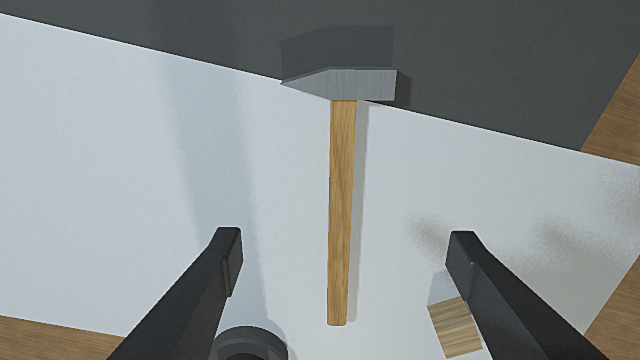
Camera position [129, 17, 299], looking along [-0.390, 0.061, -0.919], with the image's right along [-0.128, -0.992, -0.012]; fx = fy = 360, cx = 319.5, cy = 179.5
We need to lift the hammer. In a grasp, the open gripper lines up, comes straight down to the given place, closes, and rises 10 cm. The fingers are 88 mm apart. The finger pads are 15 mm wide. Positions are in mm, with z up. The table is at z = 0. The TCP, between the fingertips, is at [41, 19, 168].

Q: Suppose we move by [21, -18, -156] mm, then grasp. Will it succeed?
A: Yes

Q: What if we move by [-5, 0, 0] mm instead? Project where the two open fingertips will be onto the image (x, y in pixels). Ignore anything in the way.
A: [244, 255] and [447, 258]

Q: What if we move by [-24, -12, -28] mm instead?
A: [286, 251] and [453, 254]
